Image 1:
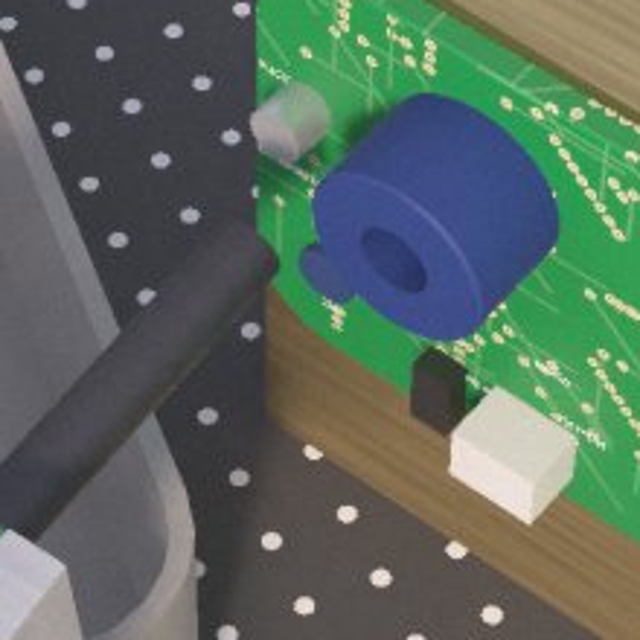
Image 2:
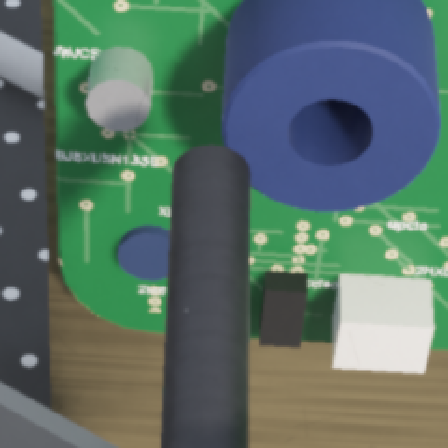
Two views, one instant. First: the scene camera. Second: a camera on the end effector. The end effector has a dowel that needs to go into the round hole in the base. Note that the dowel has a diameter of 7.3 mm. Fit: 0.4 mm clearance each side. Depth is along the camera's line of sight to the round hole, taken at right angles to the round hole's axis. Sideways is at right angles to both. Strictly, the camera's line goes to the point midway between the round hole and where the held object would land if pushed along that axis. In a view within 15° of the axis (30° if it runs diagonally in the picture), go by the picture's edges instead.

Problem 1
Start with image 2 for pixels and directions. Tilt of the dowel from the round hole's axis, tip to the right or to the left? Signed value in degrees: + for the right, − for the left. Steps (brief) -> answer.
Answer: Tip at (211, 173)
20 mm back along its center line: (207, 341)
If it were straight, that would be at (203, 330)
The difference has a component of 3.6 px to the right
At about 11.6 px/mm, that's 3.6 / 11.6 = 0.3 mm
Its back end leans asin(0.3 / 20) = 1° that way, so its tip points to the left
Answer: -1
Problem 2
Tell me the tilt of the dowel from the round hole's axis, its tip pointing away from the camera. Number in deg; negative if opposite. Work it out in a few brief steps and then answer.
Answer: If it were straight, the dowel would be seen about 41° from end-on
It's seen about 45° from end-on
Its back end leans 45 - 41 = 4° further from the camera, so its tip points nearer to the camera
Answer: -4
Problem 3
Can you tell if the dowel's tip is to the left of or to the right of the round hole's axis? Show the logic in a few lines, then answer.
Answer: Tip at (211, 173), round hole at (330, 133)
Gap along the axis ≈ 8.0 mm
Pushed straight in, it lands at (214, 117)
Its miss has a component of 117.0 px to the left
Scale that way ≈ 10.46 px/mm
Offset = 117.0 / 10.46 = 11.2 mm
Answer: left
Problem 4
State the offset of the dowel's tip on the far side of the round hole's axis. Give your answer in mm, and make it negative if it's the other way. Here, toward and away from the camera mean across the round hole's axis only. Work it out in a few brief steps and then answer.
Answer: Image 2: tip at (211, 173), round hole at (330, 133)
Image 1: tip at (250, 247), round hole at (393, 260)
Let g be the gap along the axis, d the offset away from image 2's camera, and s the offset to the right in image 2
s ≈ -11.2 mm
In image 2 it looks 3.3 mm out along the axis: 0.64 g + 0.77 d + 0.04 s = 3.3
In image 1 it looks 8.8 mm out along the axis: 0.87 g + 0.44 d - 0.23 s = 8.8
Solving: g = 8.1 mm, d = -1.9 mm
Answer: -1.9
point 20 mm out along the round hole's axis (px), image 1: (263, 392)
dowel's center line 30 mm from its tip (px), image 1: (53, 463)
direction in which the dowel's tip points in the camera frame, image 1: [0.60, -0.66, 0.45]
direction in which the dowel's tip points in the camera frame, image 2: [0.03, -0.84, 0.55]
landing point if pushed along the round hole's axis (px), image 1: (302, 196)
